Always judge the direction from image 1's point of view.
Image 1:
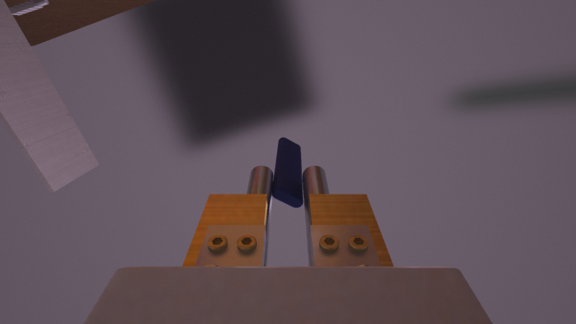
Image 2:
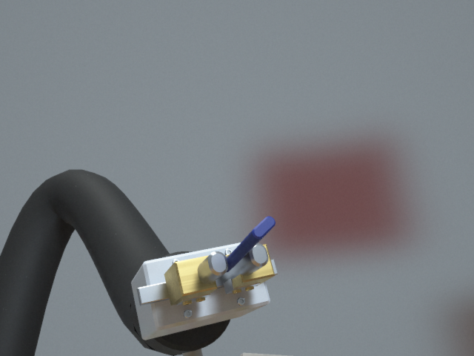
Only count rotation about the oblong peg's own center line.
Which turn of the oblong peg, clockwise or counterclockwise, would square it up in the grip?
counterclockwise
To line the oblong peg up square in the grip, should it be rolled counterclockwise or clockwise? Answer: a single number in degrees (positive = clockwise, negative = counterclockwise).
-30
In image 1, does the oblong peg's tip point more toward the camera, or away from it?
away
